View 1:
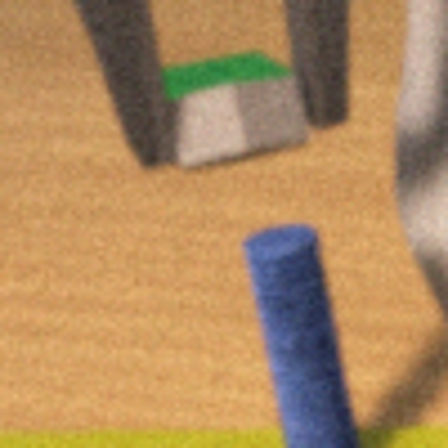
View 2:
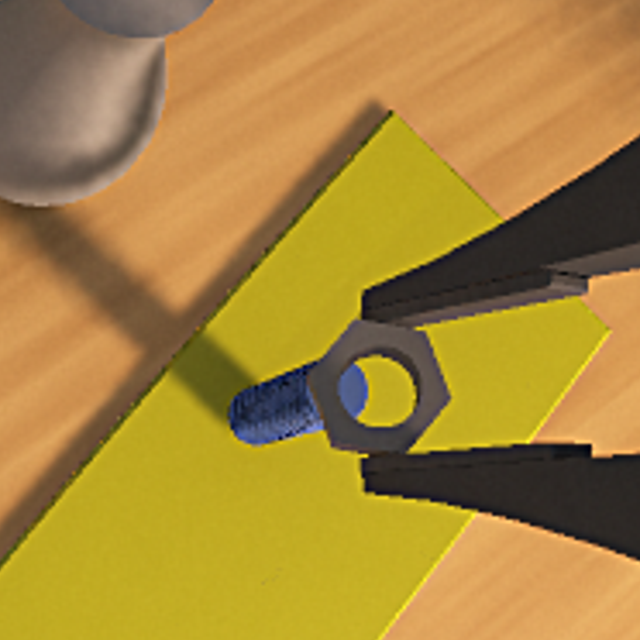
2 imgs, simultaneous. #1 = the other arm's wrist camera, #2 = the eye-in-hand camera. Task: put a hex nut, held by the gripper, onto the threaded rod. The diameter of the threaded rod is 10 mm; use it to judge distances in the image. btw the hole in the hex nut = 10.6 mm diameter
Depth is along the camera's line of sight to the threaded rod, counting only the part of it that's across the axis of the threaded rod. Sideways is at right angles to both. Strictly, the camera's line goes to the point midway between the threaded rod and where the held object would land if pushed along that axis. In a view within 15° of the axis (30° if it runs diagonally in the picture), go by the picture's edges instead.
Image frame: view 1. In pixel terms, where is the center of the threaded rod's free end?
(280, 236)
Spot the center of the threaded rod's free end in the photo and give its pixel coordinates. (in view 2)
(337, 389)
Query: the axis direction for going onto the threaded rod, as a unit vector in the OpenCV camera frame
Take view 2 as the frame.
[-0.30, 0.02, 0.95]
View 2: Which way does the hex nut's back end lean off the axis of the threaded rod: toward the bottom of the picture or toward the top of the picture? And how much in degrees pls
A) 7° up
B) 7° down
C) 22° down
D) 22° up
A
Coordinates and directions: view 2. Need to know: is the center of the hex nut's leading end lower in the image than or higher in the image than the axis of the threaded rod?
lower
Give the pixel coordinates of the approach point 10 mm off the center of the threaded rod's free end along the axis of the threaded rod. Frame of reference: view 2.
(365, 380)
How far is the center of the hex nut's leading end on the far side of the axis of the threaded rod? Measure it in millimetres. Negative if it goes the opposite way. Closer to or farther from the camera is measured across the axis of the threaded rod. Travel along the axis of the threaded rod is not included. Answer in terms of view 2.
0.0
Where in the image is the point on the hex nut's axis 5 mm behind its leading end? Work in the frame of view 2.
(378, 390)
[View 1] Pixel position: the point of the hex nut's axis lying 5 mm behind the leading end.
(236, 119)
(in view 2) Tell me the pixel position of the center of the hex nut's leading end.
(376, 395)
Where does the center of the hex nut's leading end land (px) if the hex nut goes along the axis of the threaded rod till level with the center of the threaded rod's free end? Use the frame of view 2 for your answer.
(342, 405)
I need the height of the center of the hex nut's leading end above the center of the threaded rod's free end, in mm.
11.9
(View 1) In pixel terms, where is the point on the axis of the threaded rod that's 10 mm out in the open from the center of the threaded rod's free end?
(265, 165)
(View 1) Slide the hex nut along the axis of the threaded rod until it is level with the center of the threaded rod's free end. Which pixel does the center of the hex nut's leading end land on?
(264, 242)
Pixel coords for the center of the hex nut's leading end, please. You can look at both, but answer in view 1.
(246, 156)
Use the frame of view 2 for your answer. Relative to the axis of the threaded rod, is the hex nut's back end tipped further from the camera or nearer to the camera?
nearer
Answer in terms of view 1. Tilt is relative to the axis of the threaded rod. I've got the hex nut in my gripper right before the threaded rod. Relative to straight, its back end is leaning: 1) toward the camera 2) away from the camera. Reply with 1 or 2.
2
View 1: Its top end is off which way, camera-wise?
Away from the camera.
